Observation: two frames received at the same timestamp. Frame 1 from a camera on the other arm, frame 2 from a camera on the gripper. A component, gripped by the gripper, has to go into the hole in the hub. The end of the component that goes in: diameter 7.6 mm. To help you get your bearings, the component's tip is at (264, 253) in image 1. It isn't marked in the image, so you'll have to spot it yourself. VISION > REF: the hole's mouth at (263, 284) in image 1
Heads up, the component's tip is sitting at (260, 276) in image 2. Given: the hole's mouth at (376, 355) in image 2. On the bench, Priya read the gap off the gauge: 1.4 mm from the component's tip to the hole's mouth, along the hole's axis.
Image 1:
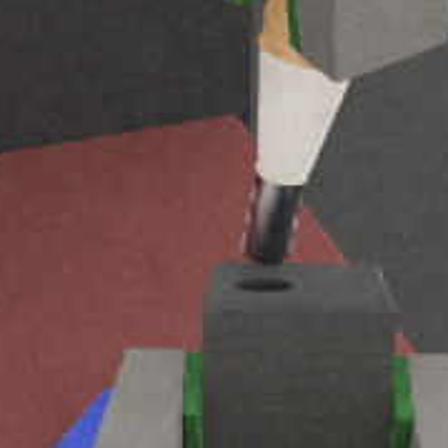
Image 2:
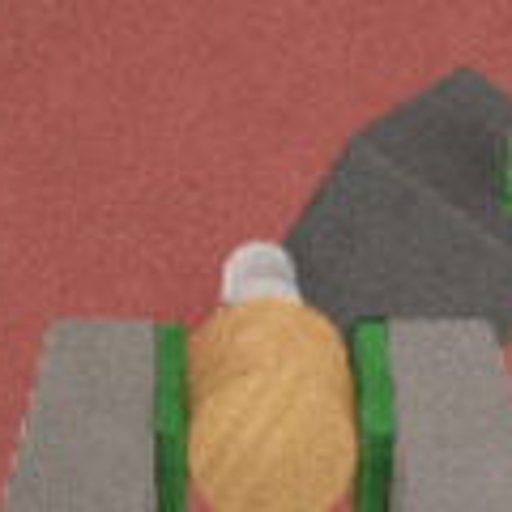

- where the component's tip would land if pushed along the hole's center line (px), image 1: (264, 262)
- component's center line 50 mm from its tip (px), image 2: (270, 439)
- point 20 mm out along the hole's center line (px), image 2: (320, 413)
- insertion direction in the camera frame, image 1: [-0.02, 0.97, 0.25]
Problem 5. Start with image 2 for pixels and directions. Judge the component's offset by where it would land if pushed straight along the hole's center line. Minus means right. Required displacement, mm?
-13 mm
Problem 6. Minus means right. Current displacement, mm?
13 mm
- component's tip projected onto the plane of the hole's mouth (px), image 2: (264, 273)
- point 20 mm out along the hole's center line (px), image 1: (266, 145)
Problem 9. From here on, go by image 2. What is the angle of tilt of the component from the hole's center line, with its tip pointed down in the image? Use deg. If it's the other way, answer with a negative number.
-1
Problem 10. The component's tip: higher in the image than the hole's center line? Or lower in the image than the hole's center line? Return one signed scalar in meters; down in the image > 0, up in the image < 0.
-0.008
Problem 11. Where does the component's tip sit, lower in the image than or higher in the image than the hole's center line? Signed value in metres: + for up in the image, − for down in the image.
0.008
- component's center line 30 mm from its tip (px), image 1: (304, 73)
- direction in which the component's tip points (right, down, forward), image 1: [-0.19, 0.83, 0.52]
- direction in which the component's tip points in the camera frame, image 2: [0.01, -0.26, 0.97]
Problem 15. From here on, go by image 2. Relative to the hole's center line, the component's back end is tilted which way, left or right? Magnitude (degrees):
right, 20°
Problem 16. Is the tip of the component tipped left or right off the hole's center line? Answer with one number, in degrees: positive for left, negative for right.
20
